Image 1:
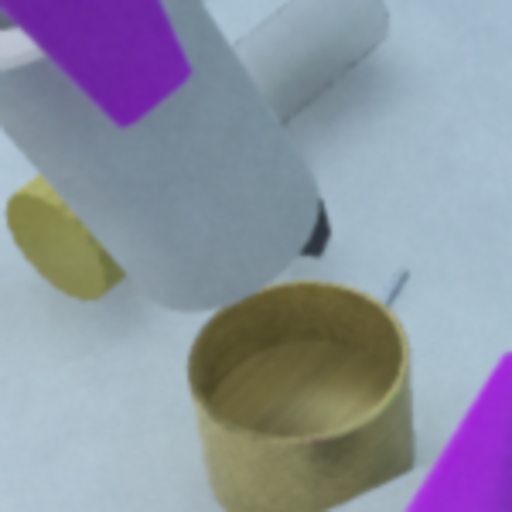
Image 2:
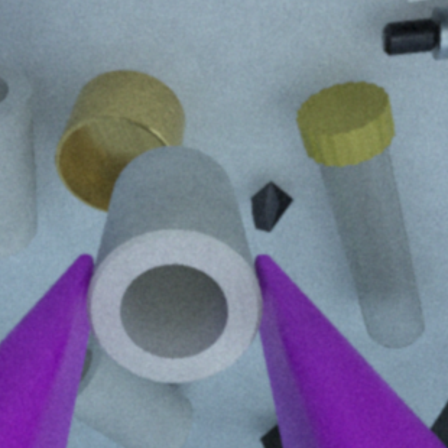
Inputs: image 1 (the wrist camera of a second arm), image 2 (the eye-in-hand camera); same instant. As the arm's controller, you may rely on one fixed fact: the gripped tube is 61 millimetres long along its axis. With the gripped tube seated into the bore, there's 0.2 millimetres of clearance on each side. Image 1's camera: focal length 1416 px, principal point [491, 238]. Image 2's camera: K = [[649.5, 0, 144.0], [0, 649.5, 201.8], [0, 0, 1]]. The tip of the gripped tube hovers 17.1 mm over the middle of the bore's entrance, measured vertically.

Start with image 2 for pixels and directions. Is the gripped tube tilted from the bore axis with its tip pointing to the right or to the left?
Left

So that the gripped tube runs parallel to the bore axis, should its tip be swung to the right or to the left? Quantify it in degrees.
2 degrees right

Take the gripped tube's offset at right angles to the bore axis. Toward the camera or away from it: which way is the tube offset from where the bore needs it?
Toward

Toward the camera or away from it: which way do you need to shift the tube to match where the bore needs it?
Away

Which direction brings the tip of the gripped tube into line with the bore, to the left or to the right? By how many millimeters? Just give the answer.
20 mm left

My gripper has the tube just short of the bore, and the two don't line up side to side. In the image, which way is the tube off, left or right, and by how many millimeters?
Right, 20 mm

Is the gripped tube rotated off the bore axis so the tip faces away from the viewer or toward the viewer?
Away

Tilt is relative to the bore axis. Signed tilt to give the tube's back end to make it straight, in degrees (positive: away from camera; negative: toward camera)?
+21°
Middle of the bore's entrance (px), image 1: [299, 356]
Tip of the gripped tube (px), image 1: [225, 227]
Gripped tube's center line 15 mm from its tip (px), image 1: [185, 173]
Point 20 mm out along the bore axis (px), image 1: [289, 275]
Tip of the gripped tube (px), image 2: [173, 205]
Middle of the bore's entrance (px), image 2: [115, 169]
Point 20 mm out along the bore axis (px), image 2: [104, 210]
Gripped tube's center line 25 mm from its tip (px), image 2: [173, 240]
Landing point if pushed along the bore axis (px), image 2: [179, 169]
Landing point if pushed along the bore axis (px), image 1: [235, 295]

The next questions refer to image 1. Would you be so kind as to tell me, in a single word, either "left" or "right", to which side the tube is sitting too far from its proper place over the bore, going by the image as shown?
left
